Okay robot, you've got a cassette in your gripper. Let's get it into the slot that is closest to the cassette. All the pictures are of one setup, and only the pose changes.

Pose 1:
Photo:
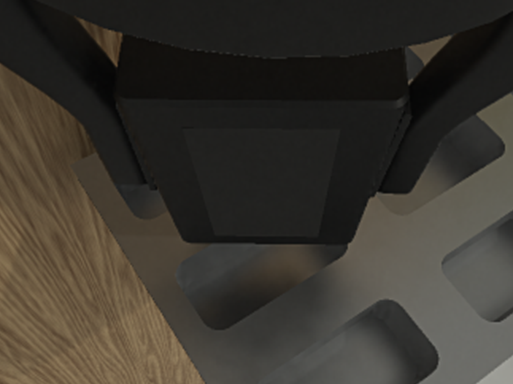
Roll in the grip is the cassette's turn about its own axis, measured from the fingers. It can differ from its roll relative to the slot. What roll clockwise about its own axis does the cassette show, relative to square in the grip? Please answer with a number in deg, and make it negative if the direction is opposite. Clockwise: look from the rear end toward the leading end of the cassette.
0

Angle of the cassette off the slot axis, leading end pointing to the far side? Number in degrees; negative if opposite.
2

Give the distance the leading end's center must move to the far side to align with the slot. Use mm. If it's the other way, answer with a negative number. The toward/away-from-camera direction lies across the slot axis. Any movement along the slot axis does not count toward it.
-5.6

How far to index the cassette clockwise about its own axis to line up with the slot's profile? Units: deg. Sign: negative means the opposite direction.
-35

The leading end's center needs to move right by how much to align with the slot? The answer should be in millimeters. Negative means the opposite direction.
-0.5

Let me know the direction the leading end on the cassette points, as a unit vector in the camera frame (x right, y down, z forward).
[0.01, 0.31, 0.95]

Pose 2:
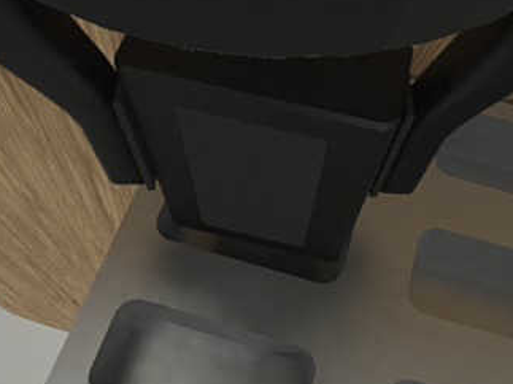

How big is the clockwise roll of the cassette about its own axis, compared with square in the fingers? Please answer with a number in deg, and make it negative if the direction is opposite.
13

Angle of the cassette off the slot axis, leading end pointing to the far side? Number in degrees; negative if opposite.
0

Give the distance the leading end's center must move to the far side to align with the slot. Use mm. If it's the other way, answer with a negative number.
-2.0

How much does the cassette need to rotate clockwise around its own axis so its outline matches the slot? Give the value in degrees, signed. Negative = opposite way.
3

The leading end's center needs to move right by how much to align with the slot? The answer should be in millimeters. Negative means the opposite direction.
-1.4

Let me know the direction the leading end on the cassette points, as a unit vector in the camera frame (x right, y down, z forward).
[-0.03, 0.33, 0.95]

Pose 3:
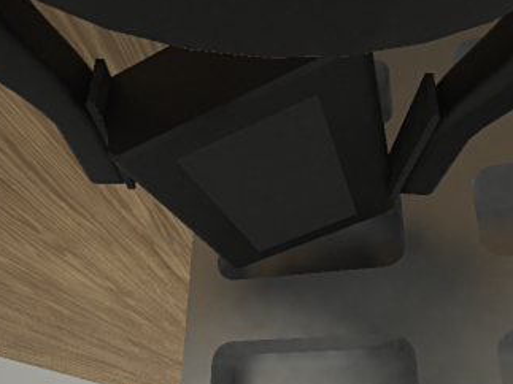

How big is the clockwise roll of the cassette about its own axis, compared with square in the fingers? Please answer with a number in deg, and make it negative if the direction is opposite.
-15

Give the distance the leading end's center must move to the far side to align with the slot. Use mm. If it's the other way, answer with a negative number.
-3.4

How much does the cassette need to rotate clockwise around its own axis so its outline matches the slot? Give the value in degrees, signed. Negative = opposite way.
14

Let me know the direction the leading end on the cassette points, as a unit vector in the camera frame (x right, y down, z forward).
[0.33, 0.30, 0.89]
